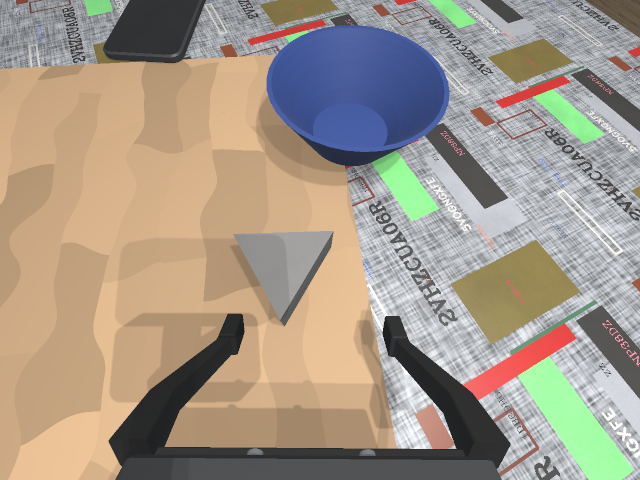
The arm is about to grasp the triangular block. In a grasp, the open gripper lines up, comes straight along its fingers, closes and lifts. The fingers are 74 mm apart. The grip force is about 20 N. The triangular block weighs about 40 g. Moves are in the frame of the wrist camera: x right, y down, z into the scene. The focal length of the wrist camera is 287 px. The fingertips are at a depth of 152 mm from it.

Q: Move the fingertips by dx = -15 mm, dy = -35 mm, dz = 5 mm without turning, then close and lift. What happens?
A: The fingers miss it, and close on air.
